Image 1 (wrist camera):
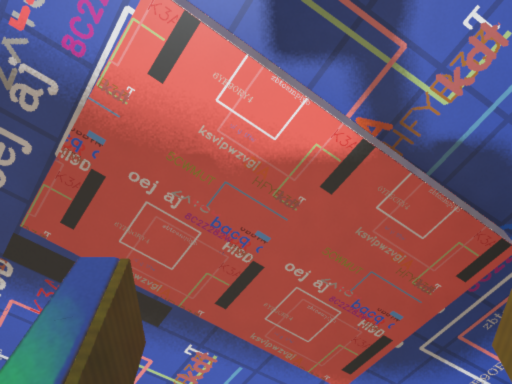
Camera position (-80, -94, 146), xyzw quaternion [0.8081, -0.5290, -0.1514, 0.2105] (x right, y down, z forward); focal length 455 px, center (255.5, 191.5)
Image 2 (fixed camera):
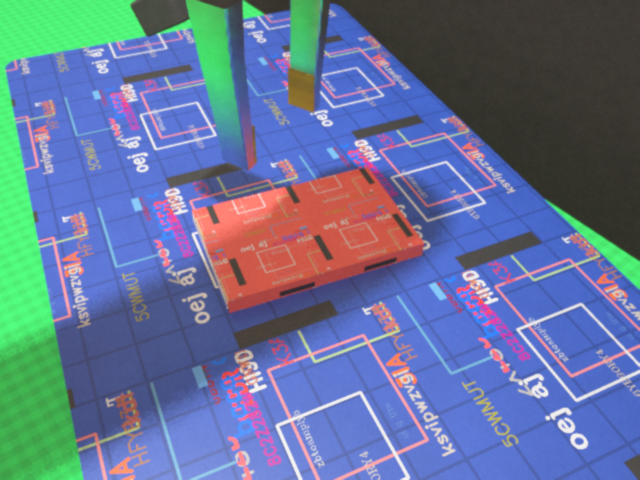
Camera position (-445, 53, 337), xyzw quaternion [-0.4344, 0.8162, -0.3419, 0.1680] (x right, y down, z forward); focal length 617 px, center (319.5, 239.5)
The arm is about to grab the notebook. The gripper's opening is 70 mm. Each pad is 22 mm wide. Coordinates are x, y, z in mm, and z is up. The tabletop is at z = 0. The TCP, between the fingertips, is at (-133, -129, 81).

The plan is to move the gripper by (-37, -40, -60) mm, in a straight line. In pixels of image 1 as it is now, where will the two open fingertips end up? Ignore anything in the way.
(259, 287) and (455, 288)

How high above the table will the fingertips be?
21 mm

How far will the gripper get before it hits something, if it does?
All the way

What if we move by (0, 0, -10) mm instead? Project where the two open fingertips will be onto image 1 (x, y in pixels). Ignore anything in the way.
(152, 267) and (483, 268)

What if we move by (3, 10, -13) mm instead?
(110, 234) and (446, 234)

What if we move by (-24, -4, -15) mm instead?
(143, 330) and (428, 332)

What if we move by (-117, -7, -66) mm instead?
(118, 380) and (276, 382)
